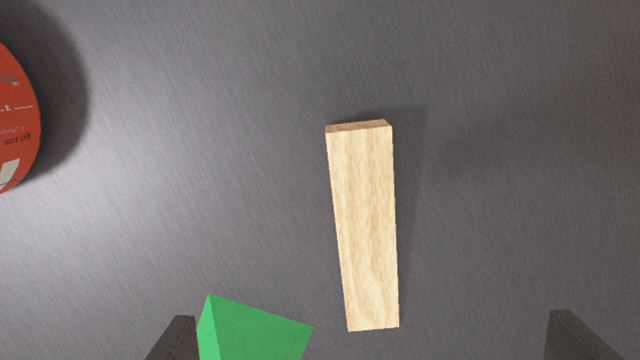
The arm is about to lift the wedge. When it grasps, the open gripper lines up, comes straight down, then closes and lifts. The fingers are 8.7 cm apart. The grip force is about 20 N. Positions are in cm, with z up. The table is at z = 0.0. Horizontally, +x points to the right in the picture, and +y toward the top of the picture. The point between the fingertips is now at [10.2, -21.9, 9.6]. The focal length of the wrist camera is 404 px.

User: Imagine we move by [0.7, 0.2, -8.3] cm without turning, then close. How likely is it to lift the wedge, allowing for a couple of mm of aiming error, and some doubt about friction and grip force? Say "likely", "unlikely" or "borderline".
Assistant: borderline

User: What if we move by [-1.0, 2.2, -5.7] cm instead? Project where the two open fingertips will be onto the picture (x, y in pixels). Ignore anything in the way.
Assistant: [213, 196] and [447, 192]

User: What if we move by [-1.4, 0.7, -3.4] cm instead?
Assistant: [186, 261] and [452, 257]

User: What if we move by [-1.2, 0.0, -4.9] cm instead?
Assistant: [205, 260] and [441, 256]

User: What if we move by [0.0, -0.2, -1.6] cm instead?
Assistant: [217, 317] and [514, 313]

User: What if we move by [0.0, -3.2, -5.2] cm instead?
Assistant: [244, 328] and [463, 325]

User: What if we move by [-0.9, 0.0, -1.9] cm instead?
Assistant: [186, 307] and [479, 302]
